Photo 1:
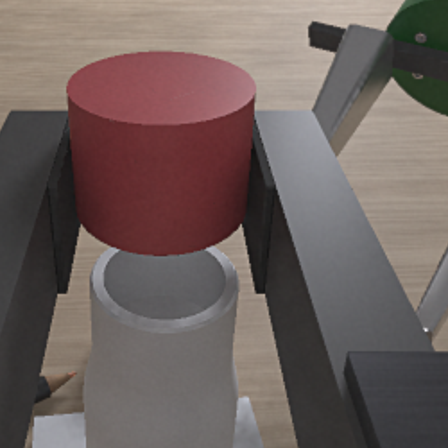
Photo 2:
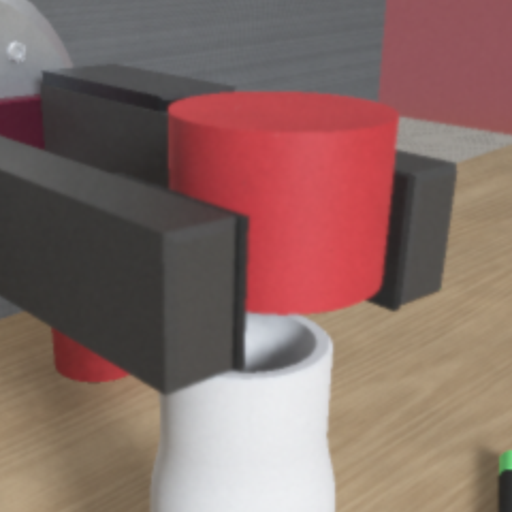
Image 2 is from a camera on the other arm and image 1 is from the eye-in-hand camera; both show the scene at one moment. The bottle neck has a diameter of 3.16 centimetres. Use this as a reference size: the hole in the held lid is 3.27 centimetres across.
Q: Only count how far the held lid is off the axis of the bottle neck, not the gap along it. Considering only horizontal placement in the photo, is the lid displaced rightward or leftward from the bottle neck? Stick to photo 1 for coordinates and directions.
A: It's displaced leftward.
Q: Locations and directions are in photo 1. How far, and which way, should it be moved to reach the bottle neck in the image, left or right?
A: 1.1 mm right
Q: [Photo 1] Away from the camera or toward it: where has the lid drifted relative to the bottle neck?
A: Away from it
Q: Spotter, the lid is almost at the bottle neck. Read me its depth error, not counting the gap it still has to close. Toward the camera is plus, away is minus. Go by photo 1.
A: -6.2 mm
